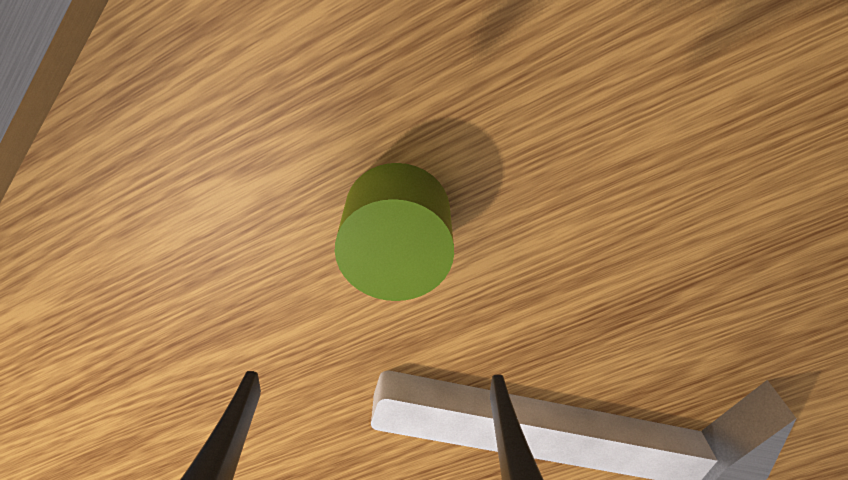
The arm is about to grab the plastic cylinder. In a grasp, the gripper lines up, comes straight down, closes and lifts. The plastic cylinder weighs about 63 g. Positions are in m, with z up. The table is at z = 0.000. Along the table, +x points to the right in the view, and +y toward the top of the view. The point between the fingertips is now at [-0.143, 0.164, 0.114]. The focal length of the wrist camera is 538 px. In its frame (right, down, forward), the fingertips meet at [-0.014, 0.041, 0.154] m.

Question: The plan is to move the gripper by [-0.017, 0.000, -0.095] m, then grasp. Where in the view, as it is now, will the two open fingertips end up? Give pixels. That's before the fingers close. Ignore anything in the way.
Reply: [275, 220] and [426, 223]

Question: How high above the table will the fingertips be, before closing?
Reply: 0.019 m

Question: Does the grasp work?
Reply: No
